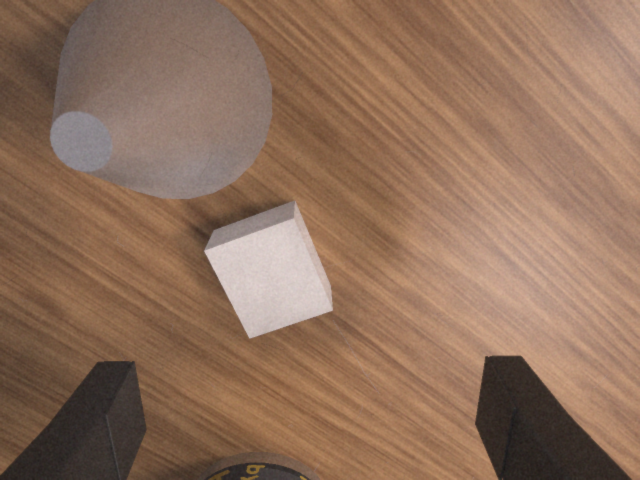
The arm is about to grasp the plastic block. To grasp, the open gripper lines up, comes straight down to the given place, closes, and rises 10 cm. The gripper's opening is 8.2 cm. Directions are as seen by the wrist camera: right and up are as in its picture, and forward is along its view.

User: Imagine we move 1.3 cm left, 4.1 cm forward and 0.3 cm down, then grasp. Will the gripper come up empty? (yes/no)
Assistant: yes

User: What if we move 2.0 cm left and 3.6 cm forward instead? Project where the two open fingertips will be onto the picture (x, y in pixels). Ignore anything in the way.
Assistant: (117, 360) and (378, 356)

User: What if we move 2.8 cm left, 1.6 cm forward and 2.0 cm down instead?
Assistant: (62, 451) and (361, 446)
